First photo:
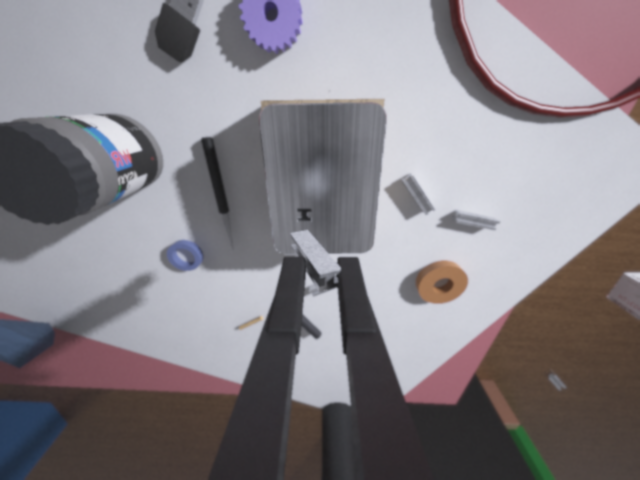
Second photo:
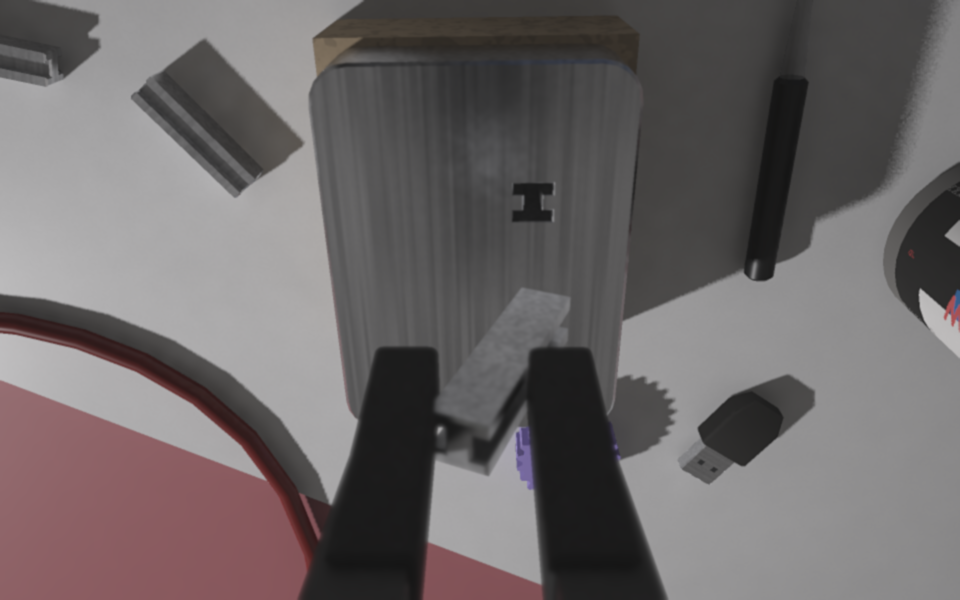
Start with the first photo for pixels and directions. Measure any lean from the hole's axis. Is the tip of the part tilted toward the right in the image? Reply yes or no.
no
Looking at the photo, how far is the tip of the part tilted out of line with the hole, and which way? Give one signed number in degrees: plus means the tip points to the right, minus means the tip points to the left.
-22.1°
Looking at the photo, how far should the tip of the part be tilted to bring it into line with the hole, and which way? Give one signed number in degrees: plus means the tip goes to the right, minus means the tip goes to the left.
22.1°
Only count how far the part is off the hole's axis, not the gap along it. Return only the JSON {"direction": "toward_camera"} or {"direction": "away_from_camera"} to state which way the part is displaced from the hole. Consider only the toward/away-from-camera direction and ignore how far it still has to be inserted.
{"direction": "toward_camera"}
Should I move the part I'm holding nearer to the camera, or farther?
I should move it farther.
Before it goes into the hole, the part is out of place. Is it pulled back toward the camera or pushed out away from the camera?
Pulled back
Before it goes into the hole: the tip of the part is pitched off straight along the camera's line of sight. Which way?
Away from the lens
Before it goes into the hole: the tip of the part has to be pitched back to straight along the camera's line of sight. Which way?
Toward the lens
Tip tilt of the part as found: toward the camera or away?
As found, the tip is tilted 5.6° away from the camera.
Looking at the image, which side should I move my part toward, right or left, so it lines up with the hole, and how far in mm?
Right, 0.7 mm
